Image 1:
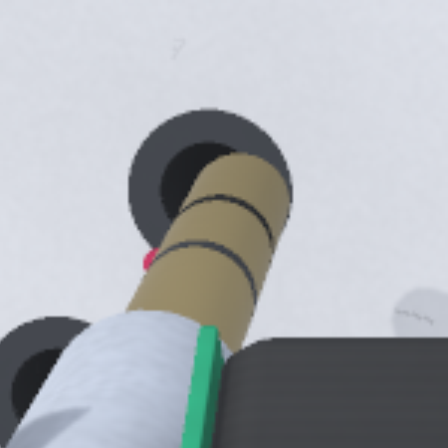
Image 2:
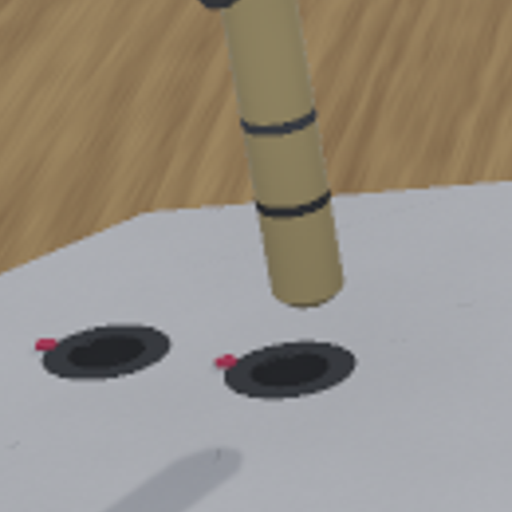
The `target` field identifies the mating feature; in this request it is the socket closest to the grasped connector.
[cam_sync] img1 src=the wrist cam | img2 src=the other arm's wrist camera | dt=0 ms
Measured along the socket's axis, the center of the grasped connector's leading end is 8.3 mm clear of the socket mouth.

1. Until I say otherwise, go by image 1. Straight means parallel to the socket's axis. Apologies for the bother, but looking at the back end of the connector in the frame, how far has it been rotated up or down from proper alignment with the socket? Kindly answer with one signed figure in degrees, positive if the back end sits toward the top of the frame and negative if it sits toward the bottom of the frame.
-2°
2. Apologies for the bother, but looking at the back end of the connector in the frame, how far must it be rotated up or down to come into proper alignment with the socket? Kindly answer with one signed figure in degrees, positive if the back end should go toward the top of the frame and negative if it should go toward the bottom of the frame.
+2°
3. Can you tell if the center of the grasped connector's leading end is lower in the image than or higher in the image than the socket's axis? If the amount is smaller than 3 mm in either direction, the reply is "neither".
neither
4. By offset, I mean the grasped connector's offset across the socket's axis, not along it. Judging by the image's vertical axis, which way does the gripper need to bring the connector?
Down
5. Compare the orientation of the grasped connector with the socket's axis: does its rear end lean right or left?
right
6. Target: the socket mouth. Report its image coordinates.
x=209, y=191
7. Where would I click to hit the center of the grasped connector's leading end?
x=242, y=196
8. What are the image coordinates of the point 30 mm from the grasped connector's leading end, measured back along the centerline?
x=148, y=409
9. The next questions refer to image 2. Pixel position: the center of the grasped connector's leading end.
x=309, y=296
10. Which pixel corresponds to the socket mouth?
x=289, y=370
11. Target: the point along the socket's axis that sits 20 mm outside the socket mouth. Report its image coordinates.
x=260, y=158
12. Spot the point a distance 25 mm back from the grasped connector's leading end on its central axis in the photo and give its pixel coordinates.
x=262, y=25
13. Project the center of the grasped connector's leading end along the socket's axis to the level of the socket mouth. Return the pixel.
x=321, y=383
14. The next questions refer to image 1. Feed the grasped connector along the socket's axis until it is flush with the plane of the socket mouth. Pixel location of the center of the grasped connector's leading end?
x=264, y=162
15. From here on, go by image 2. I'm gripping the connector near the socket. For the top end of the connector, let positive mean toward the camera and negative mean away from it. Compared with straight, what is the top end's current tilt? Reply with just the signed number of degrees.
3
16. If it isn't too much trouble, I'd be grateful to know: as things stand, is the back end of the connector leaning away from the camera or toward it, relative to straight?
Toward
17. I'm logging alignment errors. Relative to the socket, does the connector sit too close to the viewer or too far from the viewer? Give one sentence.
It sits too close to the viewer.
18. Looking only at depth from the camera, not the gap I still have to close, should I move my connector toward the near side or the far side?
Toward the far side.
